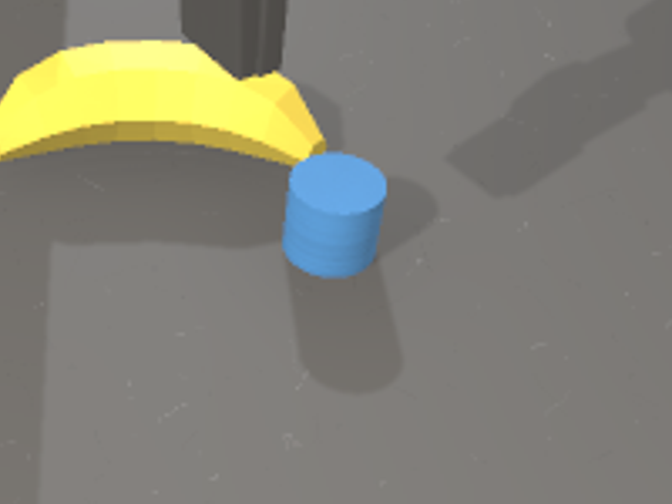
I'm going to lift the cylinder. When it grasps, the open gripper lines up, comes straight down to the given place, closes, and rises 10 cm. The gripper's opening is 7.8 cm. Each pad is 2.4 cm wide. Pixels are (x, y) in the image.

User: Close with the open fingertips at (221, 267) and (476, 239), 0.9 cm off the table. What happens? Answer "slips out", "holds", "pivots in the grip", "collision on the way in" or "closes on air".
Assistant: holds
